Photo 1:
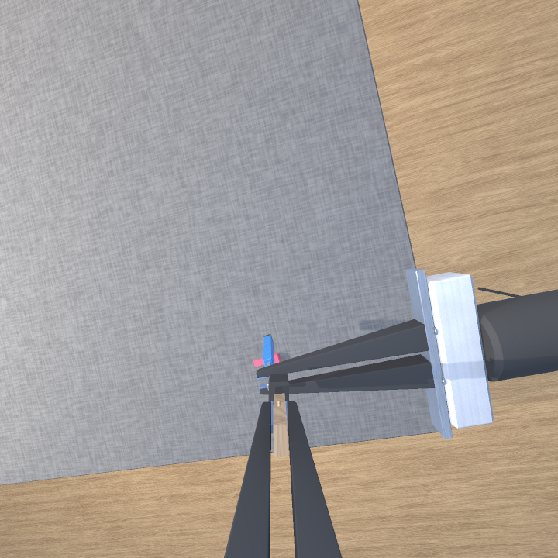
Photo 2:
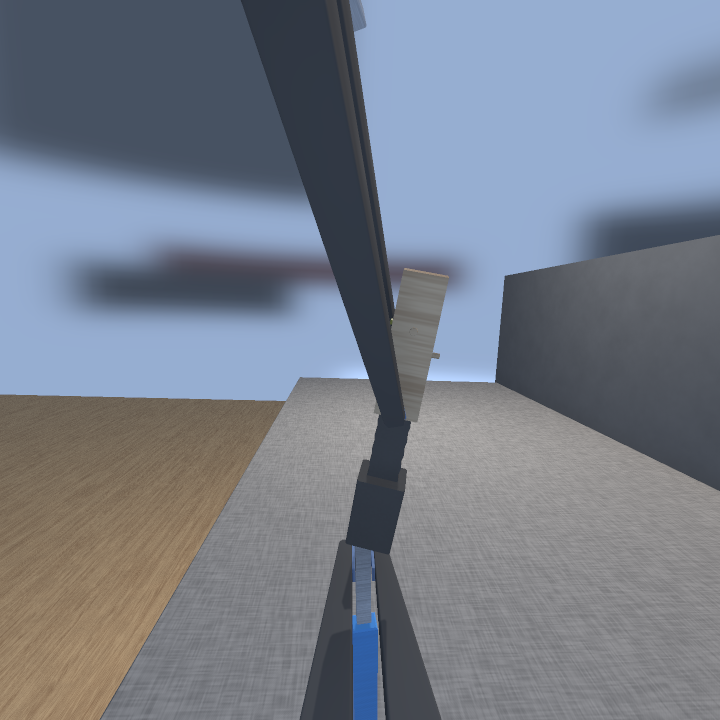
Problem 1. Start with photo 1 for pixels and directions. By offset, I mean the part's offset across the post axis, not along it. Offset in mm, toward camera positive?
3 mm
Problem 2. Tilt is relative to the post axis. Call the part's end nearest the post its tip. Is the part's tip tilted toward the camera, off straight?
No.
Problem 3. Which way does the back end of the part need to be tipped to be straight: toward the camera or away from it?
The back end needs to be tipped away from the camera.
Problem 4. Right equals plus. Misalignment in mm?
6 mm
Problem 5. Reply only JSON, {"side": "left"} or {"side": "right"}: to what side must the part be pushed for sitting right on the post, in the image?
{"side": "left"}
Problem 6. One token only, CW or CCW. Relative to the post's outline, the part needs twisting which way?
CCW
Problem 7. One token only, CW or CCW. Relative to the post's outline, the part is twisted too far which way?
CW
